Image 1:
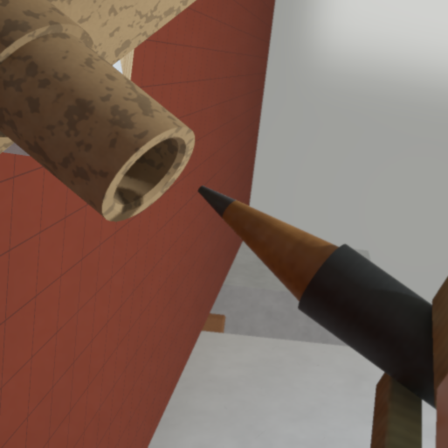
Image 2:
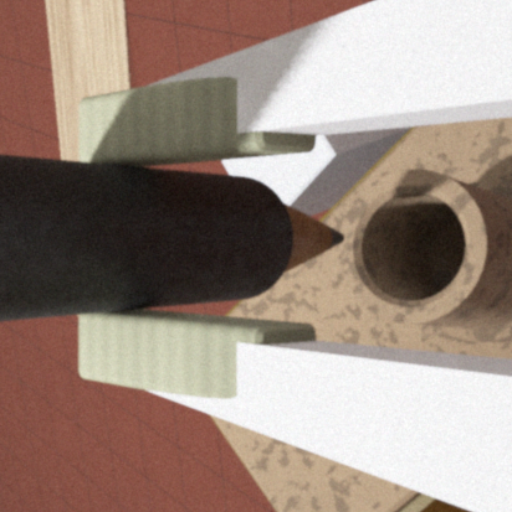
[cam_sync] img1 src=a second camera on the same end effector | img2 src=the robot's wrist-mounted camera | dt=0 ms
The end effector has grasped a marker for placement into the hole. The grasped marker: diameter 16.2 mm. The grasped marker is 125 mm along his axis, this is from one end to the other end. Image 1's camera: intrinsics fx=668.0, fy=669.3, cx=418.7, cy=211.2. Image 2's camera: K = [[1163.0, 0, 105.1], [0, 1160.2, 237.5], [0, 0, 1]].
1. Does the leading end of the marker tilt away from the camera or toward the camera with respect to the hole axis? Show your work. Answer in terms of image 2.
If it were straight, the marker would be seen about 27° from end-on
It's seen about 24° from end-on
Its tail end leans 27 - 24 = 3° toward the camera, so its leading end points away from the camera
Final answer: away
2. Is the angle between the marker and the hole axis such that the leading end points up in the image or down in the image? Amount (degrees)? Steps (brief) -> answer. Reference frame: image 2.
Leading end at [339, 238]
50 mm back along its center line: [162, 238]
If it were straight, that would be at [150, 198]
The difference has a component of 36.2 px down in the image
At about 8.48 px/mm, that's 36.2 / 8.48 = 4.3 mm
Its tail end leans asin(4.3 / 50) = 5° that way, so its leading end points up in the image
Final answer: up, 5°
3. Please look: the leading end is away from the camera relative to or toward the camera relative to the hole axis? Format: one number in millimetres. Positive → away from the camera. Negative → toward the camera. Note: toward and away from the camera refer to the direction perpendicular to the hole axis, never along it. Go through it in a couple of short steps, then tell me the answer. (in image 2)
Image 2: leading end at [339, 238], hole at [409, 245]
Image 1: leading end at [200, 188], hole at [150, 174]
Let g be the gap along the axis, d the offset away from image 2's camera, and s the offset downward in image 2
s ≈ 1.1 mm
In image 2 it looks 10.3 mm out along the axis: 0.4 g + 0.92 d - 0.01 s = 10.3
In image 1 it looks 9.0 mm out along the axis: 0.92 g + 0.35 d - 0.15 s = 9.0
Solving: g = 6.8 mm, d = 8.2 mm
Final answer: 8.2
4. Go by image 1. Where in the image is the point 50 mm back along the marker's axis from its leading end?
[395, 328]
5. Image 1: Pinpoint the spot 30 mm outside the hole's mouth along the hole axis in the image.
[266, 270]
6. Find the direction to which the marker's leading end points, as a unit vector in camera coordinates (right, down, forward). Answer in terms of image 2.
[0.58, 0.00, 0.82]
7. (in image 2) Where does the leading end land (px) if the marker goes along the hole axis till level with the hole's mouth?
[359, 242]
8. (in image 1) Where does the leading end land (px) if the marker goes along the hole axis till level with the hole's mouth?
[175, 168]
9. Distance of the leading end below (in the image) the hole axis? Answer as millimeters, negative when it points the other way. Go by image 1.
-4.1
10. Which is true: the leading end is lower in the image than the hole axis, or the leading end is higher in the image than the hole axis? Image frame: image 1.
higher
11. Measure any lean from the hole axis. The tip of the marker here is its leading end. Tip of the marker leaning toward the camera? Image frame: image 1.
No
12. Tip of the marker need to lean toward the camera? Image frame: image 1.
Yes
